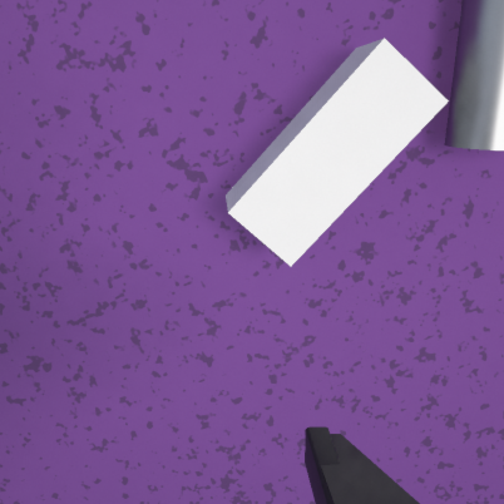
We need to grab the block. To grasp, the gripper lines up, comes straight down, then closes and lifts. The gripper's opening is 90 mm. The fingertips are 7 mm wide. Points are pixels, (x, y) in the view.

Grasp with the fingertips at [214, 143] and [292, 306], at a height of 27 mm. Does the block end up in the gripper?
No.
